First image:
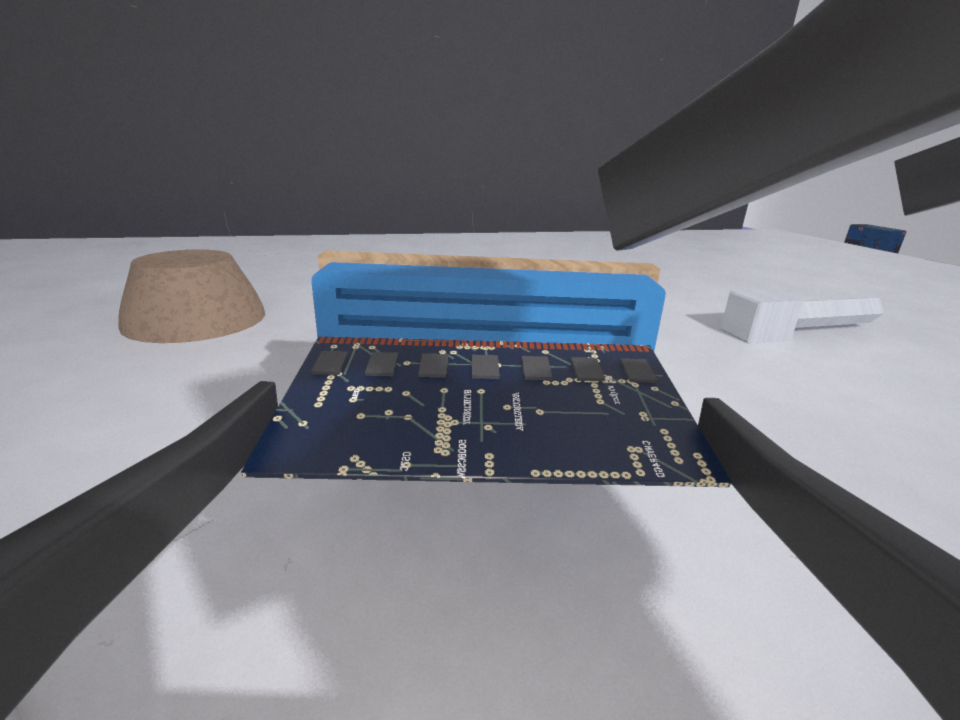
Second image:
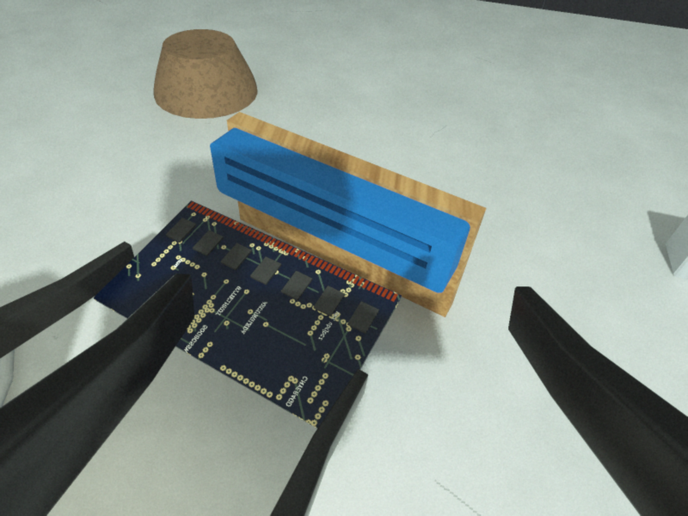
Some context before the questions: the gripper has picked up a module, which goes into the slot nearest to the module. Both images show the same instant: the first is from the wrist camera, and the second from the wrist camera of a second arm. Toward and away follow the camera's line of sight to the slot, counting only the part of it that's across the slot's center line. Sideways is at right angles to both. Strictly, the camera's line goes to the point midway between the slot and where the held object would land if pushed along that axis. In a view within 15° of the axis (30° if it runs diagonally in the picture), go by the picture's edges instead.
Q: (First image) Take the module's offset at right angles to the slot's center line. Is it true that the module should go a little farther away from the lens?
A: Yes
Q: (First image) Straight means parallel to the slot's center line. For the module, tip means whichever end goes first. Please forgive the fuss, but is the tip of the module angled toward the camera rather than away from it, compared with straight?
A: Yes
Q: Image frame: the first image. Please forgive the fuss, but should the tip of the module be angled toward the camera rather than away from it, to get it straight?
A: No
